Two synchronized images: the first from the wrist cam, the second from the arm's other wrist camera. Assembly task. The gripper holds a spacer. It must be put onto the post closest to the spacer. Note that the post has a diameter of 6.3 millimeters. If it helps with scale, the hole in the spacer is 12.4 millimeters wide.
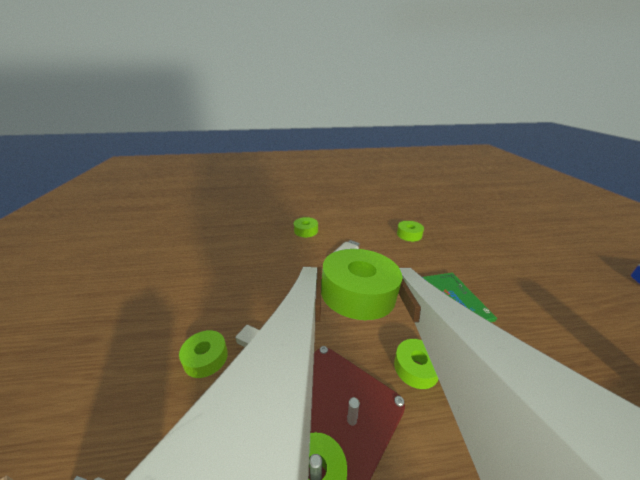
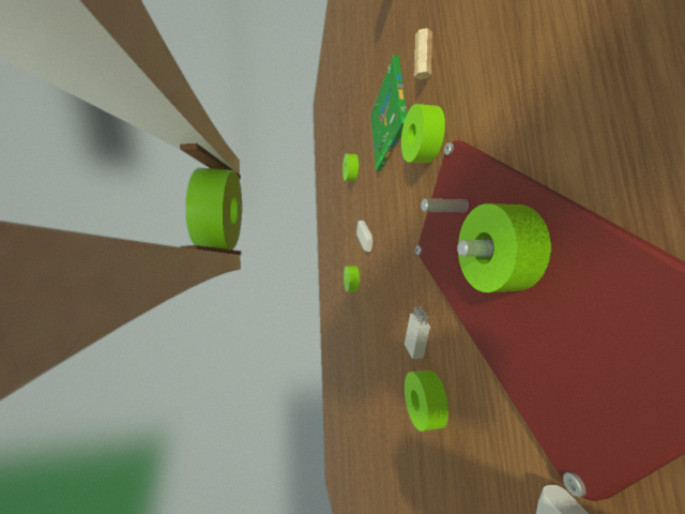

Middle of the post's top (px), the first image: (354, 402)
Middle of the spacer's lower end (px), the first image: (357, 293)
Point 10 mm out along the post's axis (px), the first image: (355, 393)
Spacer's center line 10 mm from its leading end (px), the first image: (361, 275)
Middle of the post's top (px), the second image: (423, 205)
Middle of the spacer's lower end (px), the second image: (234, 211)
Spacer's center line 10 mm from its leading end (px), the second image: (209, 209)
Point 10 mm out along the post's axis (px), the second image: (403, 204)
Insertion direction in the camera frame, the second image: [0.98, -0.01, 0.19]
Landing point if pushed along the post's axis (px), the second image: (421, 213)
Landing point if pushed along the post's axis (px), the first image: (347, 397)
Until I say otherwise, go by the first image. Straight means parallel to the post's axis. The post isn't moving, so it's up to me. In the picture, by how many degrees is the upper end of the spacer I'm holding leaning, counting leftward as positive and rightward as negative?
-3°
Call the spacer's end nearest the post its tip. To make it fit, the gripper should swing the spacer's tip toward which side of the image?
Right
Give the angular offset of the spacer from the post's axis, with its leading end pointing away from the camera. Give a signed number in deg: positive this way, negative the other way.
-4
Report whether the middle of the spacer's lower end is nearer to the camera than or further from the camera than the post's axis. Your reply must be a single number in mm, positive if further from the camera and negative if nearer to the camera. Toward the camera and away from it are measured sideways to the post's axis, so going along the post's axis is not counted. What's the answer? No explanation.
1.7
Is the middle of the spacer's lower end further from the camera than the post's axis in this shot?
Yes
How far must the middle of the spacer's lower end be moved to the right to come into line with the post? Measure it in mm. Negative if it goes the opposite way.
4.2
